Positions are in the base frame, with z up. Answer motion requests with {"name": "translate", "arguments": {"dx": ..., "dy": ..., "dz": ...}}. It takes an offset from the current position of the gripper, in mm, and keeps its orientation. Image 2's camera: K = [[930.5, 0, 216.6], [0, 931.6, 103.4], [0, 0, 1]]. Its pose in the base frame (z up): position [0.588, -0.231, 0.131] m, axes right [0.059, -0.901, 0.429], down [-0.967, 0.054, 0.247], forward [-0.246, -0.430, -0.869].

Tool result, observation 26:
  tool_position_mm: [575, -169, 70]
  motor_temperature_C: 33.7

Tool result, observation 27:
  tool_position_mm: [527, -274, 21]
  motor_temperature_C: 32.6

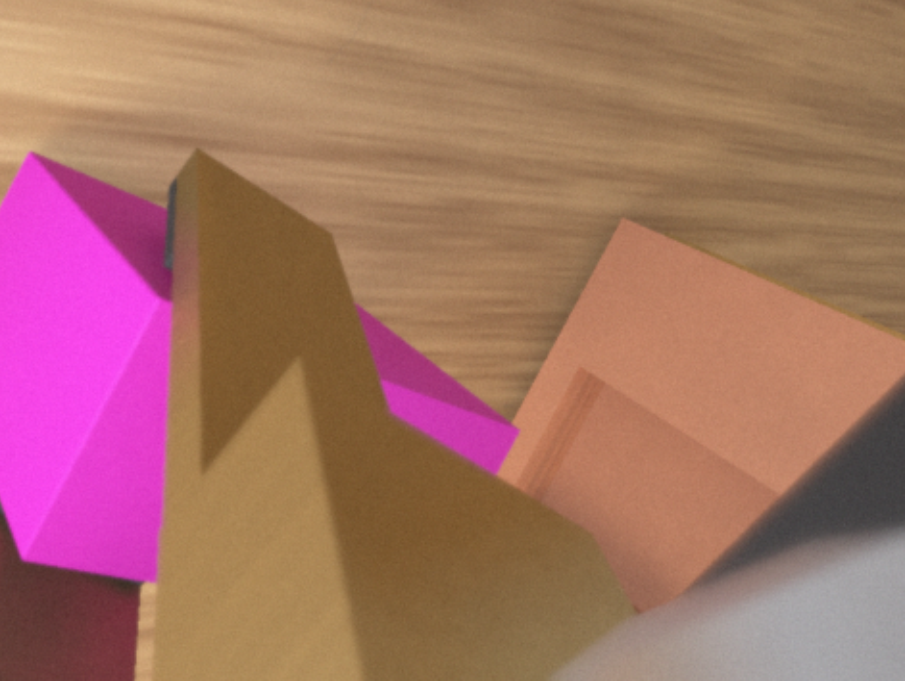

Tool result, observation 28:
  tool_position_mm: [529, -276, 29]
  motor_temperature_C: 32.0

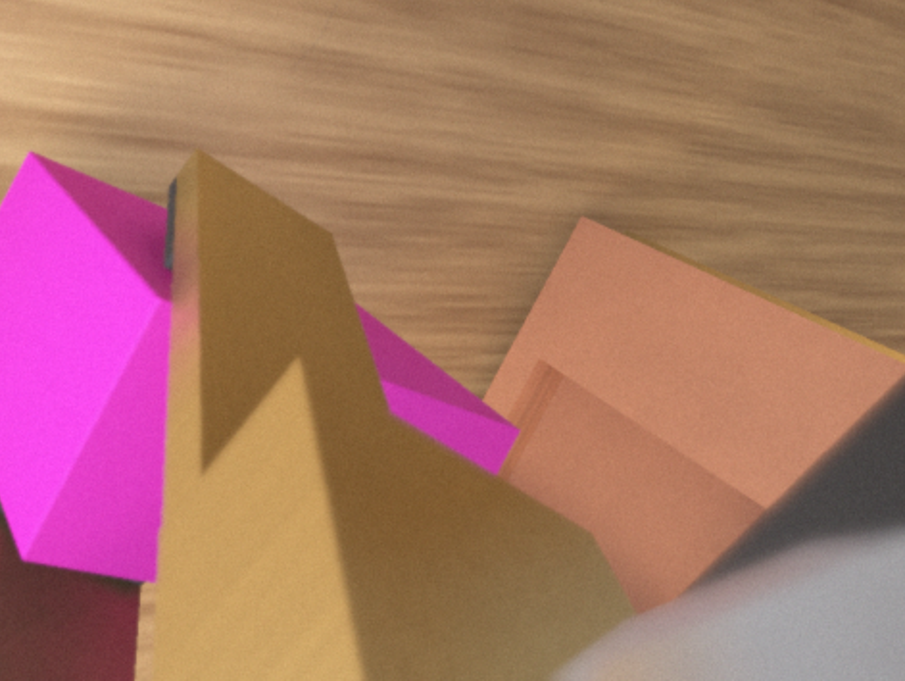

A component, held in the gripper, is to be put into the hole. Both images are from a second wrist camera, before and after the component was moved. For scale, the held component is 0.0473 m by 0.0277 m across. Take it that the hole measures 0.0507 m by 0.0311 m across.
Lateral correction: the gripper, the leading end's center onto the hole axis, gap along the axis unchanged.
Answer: {"name": "translate", "arguments": {"dx": 0, "dy": 0, "dz": 0}}

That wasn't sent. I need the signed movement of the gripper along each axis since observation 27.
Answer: [2, -2, 8]

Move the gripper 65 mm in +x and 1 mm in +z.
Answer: {"name": "translate", "arguments": {"dx": 65, "dy": 0, "dz": 1}}
